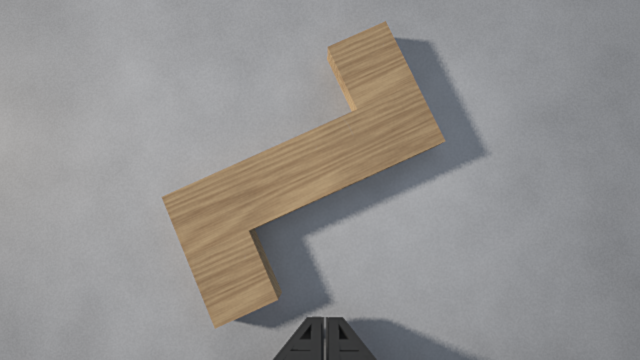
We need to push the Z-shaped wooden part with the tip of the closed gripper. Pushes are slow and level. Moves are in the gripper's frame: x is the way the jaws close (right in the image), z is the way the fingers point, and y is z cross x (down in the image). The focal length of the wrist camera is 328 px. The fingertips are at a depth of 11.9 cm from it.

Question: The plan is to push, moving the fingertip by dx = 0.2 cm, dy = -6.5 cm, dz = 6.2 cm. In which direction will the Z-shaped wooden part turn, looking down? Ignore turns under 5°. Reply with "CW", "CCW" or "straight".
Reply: CCW

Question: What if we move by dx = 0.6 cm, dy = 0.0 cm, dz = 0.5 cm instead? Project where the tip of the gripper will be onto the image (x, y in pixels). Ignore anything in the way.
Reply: (340, 310)

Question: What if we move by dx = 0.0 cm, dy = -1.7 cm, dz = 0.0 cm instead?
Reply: (325, 296)

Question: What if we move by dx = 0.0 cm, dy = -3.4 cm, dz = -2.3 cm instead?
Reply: (325, 343)

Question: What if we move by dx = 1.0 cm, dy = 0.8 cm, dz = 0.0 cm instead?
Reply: (352, 335)
